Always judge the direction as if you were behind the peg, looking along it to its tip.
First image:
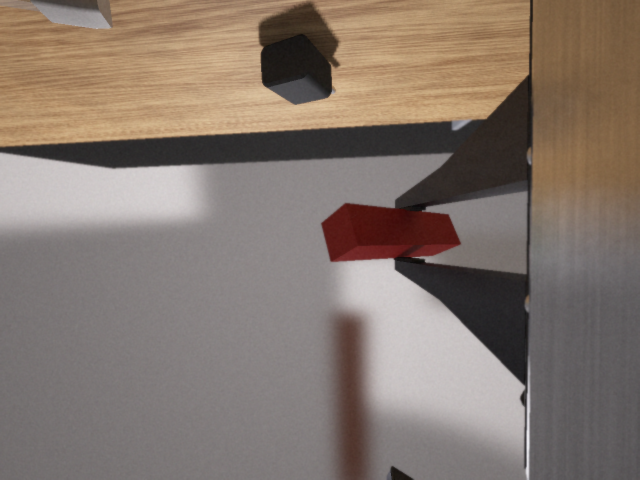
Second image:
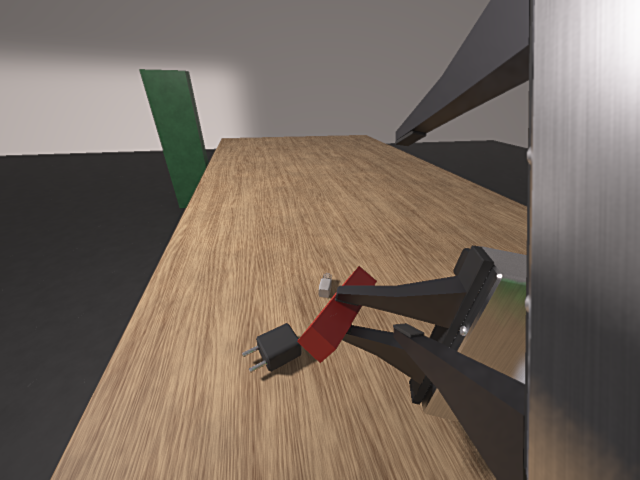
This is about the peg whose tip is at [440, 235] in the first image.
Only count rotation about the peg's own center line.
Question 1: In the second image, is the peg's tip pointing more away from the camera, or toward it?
Toward
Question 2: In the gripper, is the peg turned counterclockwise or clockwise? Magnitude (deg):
Counterclockwise, 24°
